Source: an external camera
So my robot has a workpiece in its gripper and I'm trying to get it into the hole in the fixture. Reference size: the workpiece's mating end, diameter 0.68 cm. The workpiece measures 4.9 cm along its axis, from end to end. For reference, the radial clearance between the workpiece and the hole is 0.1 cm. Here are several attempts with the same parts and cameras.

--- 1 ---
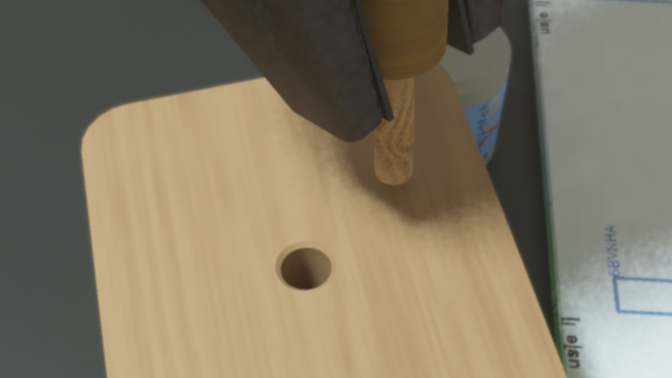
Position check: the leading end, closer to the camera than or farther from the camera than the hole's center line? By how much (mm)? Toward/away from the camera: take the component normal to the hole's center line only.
Farther, 17 mm
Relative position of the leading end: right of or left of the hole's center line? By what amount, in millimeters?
Right, 16 mm
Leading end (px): (394, 170)
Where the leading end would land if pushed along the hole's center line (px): (394, 181)

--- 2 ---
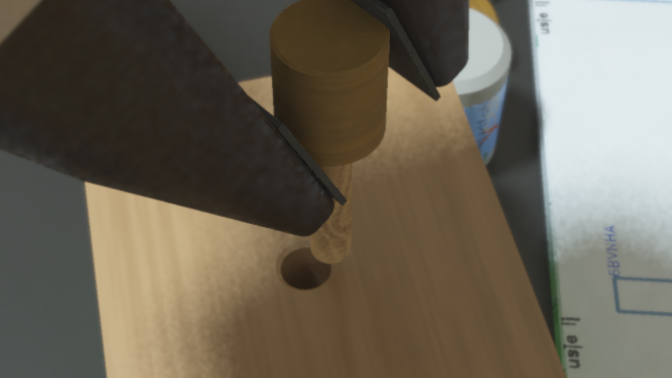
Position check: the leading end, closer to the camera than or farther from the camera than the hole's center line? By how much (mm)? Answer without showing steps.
0 mm
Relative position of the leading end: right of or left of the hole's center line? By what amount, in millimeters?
Right, 5 mm
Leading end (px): (330, 247)
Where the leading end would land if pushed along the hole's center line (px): (332, 262)

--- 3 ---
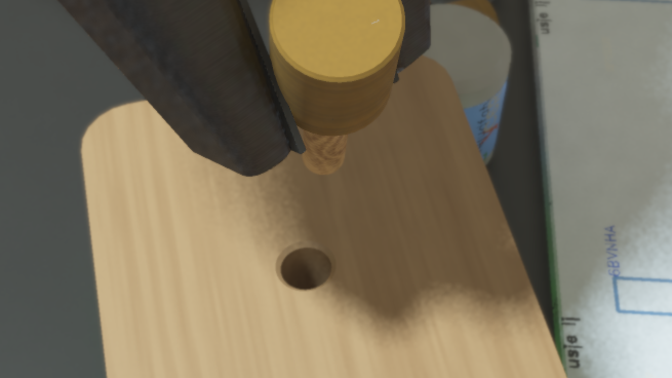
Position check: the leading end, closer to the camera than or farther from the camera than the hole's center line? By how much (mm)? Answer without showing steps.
Farther, 5 mm
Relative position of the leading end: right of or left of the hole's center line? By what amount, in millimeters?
Right, 5 mm
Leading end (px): (323, 154)
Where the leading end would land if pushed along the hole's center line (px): (330, 239)

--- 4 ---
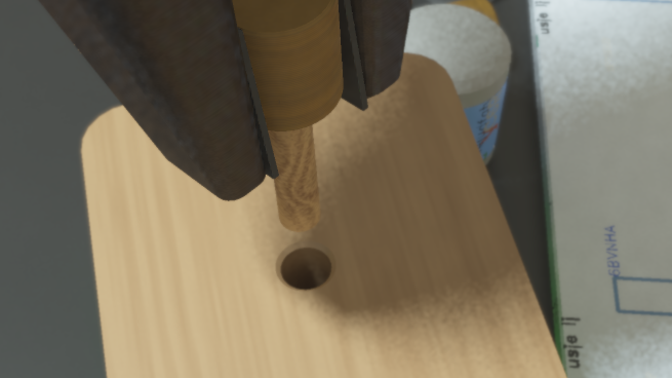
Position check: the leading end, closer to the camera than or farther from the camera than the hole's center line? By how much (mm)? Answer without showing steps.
0 mm
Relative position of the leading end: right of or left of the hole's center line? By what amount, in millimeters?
0 mm
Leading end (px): (299, 214)
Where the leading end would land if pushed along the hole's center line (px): (305, 265)

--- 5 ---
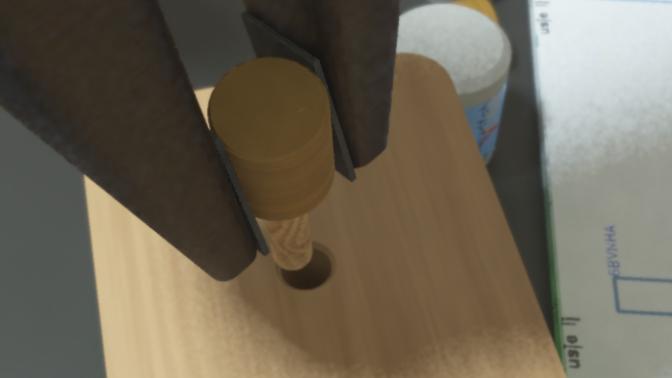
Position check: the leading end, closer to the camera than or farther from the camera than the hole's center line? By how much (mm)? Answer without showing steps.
Farther, 2 mm
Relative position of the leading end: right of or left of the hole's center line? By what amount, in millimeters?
Left, 2 mm
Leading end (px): (292, 251)
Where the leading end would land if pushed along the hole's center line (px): (293, 258)

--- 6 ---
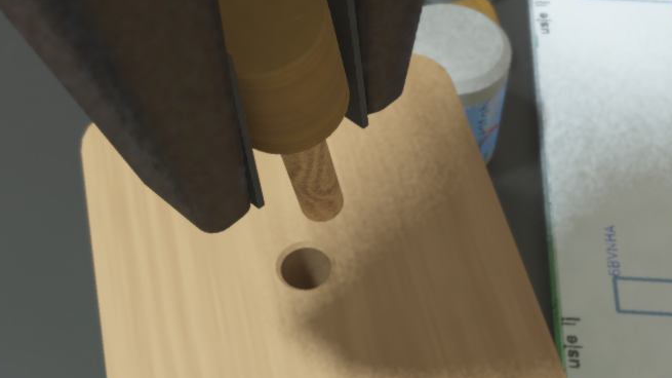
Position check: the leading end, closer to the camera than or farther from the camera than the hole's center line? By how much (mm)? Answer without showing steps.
Closer, 5 mm
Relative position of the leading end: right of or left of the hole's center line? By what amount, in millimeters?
Right, 4 mm
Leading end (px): (321, 202)
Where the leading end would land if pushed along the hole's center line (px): (329, 285)

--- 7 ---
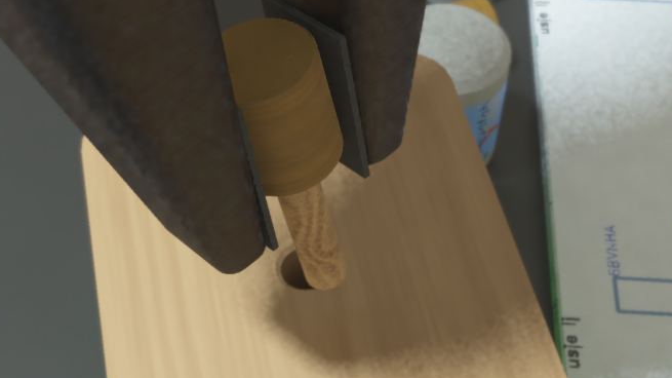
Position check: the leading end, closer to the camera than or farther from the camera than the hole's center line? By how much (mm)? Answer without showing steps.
Closer, 8 mm
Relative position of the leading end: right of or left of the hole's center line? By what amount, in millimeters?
Right, 3 mm
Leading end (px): (326, 272)
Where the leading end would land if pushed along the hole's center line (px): (328, 301)
